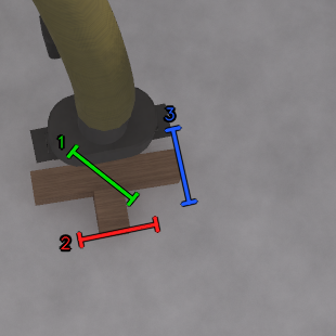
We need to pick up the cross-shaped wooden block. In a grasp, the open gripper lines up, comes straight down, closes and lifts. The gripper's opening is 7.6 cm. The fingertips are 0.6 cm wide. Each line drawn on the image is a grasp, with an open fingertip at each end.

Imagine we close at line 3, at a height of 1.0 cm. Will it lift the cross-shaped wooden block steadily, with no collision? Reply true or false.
false
